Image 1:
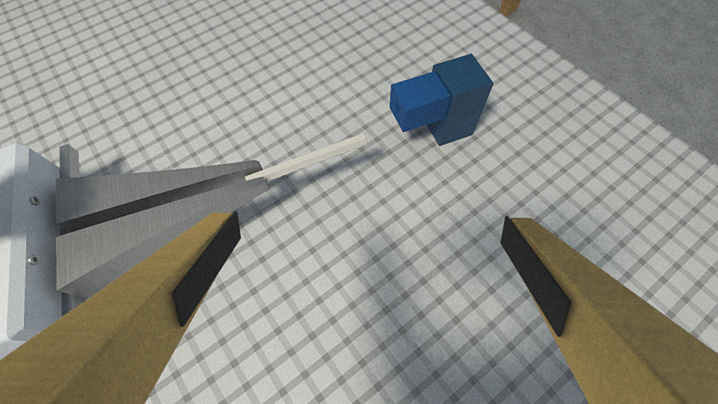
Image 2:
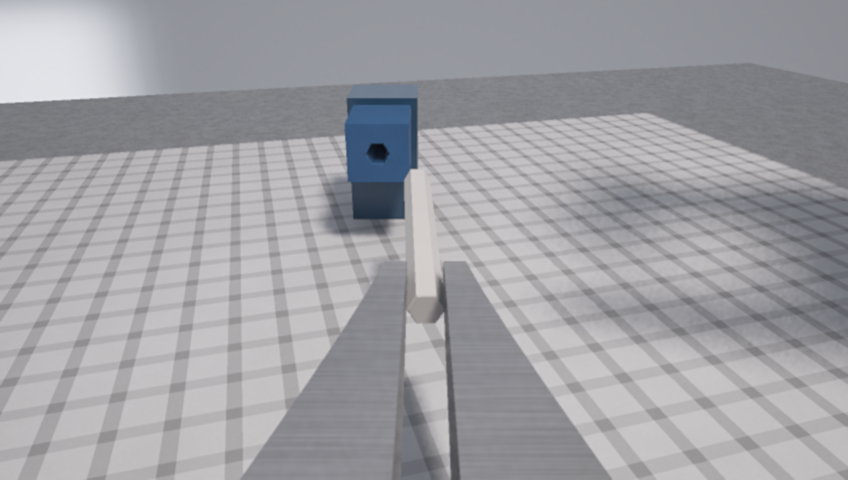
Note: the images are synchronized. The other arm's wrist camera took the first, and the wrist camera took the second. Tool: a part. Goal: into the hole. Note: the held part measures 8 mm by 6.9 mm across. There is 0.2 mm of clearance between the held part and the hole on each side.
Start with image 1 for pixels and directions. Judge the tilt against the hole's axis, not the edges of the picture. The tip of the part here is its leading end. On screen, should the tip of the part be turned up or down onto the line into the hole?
down

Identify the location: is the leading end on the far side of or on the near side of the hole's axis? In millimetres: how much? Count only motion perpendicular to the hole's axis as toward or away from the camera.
Near side, 8.5 mm

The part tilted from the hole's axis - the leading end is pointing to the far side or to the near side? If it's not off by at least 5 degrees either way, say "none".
none

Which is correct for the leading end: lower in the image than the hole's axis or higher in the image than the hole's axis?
Lower

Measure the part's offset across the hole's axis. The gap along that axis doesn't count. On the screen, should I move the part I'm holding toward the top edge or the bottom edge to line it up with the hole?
top
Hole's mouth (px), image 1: [397, 108]
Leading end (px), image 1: [365, 138]
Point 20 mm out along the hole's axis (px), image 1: [367, 118]
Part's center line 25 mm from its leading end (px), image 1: [326, 153]
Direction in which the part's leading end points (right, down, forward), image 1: [0.92, -0.36, 0.14]
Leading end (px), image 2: [417, 179]
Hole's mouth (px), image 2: [377, 153]
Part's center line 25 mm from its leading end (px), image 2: [419, 211]
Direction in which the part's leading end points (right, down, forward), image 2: [-0.04, -0.44, 0.90]
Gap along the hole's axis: 27.4 mm
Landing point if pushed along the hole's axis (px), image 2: [417, 153]
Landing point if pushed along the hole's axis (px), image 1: [406, 125]

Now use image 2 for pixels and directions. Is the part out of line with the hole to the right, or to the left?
right

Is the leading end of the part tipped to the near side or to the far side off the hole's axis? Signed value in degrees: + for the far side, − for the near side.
0
